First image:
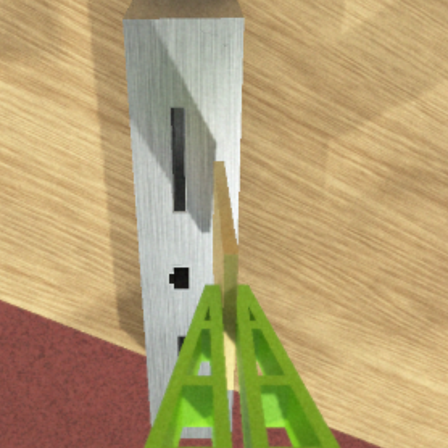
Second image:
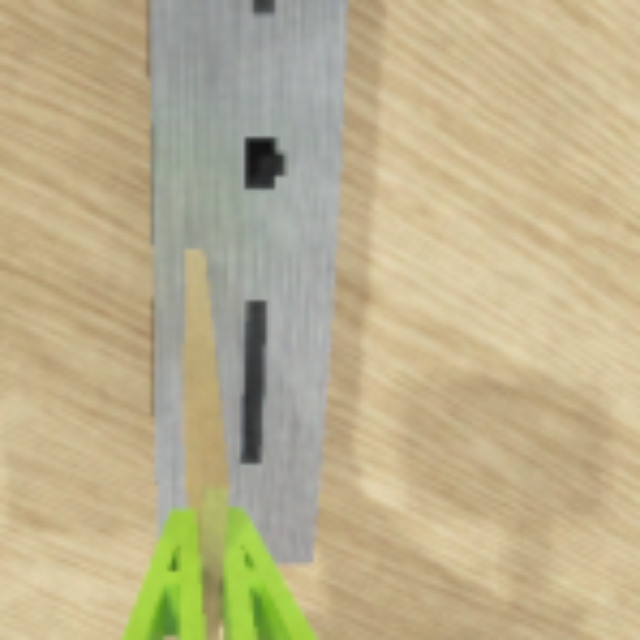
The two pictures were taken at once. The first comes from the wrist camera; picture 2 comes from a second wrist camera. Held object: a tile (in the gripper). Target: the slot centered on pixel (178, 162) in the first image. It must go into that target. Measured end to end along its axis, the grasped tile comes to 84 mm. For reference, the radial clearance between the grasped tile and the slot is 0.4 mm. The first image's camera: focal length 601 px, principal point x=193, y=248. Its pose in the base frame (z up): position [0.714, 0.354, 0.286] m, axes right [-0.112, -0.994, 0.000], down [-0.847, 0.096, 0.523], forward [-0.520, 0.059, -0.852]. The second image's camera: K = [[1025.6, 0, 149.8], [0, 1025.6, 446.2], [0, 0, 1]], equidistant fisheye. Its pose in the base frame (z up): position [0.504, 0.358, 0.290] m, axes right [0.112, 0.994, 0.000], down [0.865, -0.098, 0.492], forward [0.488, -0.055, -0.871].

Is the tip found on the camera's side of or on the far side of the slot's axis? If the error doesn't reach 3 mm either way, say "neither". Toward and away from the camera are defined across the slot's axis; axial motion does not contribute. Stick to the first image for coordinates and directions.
far side
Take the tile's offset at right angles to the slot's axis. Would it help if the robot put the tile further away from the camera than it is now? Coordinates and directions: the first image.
No
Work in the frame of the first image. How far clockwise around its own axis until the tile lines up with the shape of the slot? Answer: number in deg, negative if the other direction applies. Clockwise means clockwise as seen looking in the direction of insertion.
-1
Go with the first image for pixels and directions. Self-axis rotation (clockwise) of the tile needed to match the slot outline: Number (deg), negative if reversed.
-1
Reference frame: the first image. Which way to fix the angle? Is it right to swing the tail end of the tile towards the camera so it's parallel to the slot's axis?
no
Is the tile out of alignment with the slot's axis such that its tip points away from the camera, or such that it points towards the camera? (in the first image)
away
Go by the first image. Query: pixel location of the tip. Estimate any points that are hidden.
x=218, y=213
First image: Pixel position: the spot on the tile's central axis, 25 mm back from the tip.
x=220, y=239
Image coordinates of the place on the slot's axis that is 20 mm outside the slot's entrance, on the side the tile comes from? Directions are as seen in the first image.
x=177, y=184
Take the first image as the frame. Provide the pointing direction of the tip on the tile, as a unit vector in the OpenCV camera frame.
[0.00, -0.42, 0.91]
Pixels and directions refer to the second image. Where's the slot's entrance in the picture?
x=254, y=386
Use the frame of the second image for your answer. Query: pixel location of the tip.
x=192, y=336
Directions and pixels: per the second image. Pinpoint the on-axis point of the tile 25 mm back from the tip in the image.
x=196, y=395
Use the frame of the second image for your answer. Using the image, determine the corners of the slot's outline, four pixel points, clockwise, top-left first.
x=246, y=302, x=267, y=301, x=260, y=464, x=241, y=464
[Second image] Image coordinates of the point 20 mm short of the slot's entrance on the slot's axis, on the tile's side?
x=261, y=424
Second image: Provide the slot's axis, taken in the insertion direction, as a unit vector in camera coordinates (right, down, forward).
[0.00, -0.49, 0.87]
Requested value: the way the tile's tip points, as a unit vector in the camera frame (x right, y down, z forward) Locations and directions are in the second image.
[0.00, -0.59, 0.81]
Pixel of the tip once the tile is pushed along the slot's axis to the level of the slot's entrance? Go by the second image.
x=190, y=319
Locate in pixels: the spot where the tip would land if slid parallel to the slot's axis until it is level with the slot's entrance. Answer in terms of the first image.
x=217, y=202
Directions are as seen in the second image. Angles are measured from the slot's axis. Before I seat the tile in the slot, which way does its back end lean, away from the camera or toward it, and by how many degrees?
Away from the camera, by 7 degrees.
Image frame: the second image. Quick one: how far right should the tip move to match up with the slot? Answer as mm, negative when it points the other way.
+12.7
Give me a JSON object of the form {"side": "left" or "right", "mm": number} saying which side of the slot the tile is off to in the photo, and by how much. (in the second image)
{"side": "left", "mm": 12.7}
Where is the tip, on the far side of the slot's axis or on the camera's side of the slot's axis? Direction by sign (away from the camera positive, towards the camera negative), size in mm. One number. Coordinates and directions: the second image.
-20.4
